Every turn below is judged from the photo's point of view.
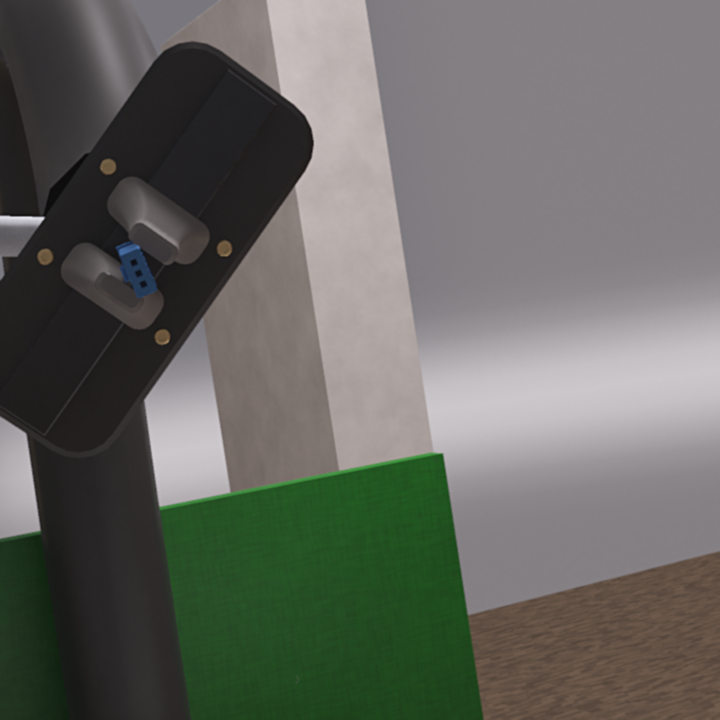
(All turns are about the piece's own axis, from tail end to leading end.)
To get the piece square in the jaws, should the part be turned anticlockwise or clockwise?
Anticlockwise
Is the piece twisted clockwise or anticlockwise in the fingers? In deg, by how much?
31.9° clockwise
